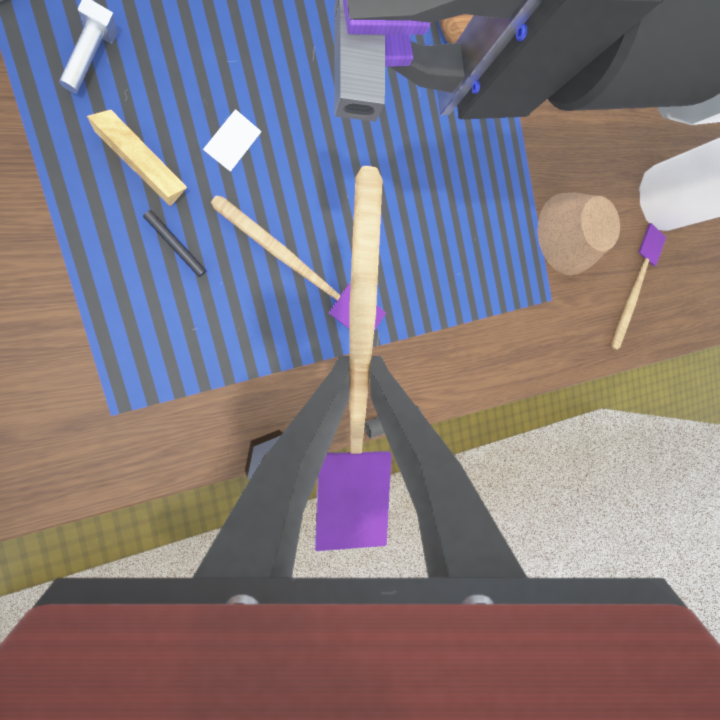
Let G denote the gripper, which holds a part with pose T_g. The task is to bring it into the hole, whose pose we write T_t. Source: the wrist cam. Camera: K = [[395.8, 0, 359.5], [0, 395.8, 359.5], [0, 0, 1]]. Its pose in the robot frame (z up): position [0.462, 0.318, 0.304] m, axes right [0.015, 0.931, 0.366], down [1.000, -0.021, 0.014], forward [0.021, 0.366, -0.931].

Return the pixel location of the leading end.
(369, 168)
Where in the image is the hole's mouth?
(359, 110)
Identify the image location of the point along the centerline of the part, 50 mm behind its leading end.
(363, 295)
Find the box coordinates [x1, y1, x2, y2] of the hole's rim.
[343, 103, 374, 116]
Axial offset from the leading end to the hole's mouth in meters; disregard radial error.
0.0224 m
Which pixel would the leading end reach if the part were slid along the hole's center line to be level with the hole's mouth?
(369, 110)
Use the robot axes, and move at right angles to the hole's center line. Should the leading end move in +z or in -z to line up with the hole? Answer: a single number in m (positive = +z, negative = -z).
-0.0017
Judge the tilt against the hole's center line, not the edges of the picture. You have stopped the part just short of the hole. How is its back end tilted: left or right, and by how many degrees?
Left, 3°
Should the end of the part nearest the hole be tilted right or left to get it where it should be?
left
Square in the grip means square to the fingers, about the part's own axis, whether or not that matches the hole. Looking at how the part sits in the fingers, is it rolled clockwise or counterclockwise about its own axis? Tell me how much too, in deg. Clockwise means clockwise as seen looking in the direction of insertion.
Clockwise, 13 degrees
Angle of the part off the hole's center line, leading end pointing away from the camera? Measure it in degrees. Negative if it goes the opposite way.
1
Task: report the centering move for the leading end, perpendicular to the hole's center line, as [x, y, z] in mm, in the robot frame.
[-0.1, -3.8, -1.7]
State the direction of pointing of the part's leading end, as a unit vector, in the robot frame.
[-1.00, 0.05, 0.05]
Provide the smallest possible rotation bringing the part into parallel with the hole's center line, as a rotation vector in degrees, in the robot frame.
[0, 0, 3]
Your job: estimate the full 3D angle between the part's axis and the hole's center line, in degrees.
3 degrees
